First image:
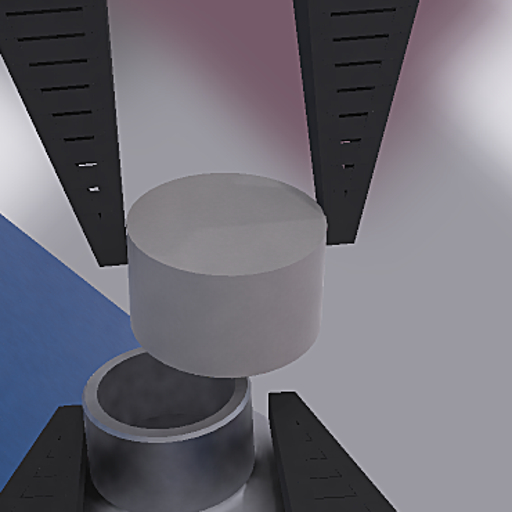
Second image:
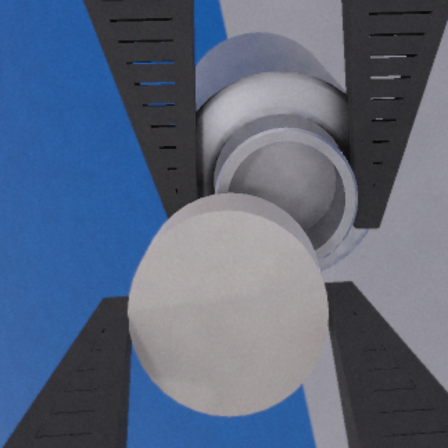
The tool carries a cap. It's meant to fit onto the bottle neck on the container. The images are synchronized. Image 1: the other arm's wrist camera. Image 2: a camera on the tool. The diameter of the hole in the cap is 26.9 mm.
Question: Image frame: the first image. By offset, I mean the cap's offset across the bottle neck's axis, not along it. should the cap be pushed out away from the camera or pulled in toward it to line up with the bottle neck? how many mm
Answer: pulled in toward the camera, 13.1 mm

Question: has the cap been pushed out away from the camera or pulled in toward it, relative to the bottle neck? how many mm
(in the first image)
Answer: pushed out away from the camera, 13.1 mm

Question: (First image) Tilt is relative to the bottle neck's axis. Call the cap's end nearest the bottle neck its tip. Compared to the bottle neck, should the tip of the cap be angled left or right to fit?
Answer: Right.

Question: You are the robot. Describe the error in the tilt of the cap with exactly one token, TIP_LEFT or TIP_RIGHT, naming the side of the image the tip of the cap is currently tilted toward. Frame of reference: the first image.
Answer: TIP_LEFT

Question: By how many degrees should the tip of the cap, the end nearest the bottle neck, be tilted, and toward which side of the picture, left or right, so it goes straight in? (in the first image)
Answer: 3° to the right

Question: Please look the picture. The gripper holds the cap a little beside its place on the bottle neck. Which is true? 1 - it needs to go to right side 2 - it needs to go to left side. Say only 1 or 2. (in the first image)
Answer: 2

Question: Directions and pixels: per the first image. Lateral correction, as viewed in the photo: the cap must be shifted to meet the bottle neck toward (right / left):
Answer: Left

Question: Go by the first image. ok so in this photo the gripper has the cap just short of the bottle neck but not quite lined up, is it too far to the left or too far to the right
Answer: too far to the right

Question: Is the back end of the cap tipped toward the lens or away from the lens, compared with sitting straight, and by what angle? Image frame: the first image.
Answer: Toward the lens, 7°

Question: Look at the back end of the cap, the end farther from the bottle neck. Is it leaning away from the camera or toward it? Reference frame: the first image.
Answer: Toward it

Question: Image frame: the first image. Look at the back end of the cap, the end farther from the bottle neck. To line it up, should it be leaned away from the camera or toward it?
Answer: Away
